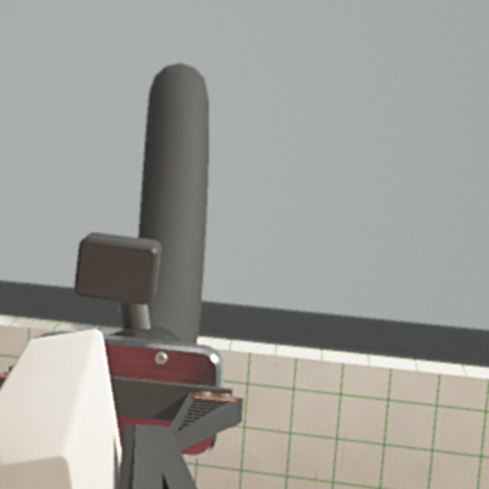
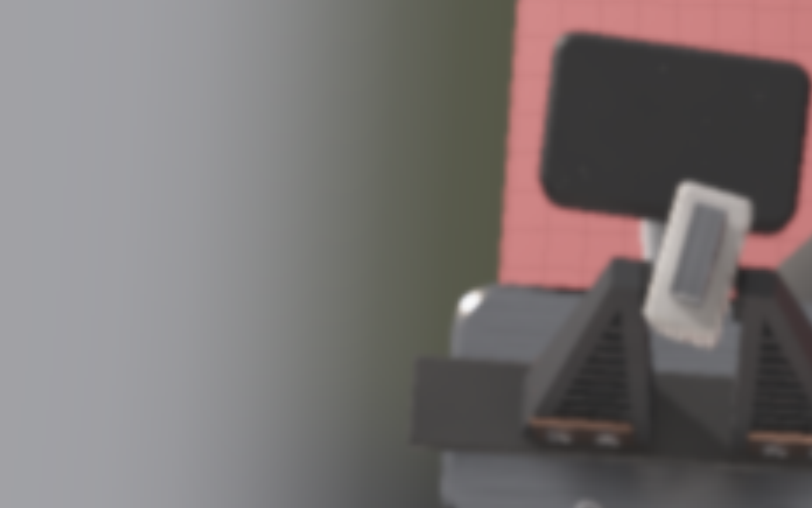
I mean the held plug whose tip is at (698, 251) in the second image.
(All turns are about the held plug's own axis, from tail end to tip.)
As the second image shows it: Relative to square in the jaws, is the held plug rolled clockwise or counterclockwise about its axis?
clockwise
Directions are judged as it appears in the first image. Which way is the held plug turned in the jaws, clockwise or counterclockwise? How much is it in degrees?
counterclockwise, 12.4 degrees
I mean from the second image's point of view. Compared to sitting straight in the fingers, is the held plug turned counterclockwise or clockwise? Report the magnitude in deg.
clockwise, 12.4 degrees
